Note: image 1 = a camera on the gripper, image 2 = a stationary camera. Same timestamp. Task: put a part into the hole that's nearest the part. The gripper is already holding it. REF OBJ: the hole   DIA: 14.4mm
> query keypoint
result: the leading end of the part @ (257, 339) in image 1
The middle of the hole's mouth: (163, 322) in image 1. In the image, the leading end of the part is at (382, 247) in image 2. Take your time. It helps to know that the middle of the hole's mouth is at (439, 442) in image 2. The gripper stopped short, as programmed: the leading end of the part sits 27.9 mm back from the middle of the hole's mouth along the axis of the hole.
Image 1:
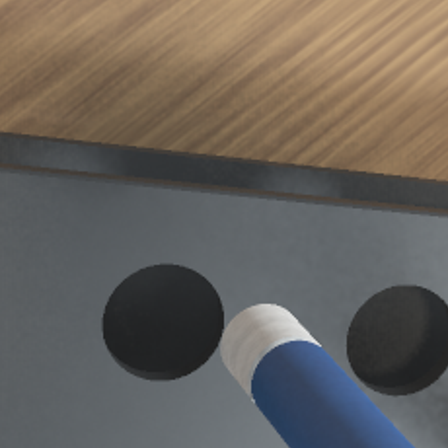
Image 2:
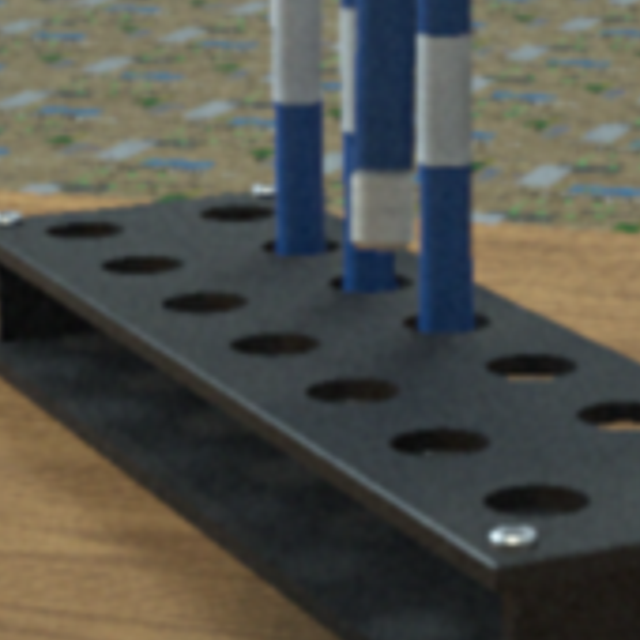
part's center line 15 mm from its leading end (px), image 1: (307, 397)
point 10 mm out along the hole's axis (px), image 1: (177, 346)
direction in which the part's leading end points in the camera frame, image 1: [-0.43, -0.33, 0.84]
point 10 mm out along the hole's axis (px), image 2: (438, 374)
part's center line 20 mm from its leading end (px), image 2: (385, 103)
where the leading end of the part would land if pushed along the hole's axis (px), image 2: (384, 440)
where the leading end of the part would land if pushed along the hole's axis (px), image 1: (209, 274)
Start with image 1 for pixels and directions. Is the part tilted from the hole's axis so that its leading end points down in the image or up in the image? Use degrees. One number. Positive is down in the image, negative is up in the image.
-7
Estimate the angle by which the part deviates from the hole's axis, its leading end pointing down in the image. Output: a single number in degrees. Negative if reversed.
-7
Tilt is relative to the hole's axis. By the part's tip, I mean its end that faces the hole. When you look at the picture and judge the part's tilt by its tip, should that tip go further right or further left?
The tip should go further right.
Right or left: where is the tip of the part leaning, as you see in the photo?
left
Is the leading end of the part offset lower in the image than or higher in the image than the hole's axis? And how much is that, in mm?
5.5 mm higher
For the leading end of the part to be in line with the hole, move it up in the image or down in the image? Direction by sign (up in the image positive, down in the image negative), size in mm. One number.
-5.5
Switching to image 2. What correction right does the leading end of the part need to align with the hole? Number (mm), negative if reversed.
7.7
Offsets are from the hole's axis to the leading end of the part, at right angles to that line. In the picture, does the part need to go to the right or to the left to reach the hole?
It needs to go to the right.
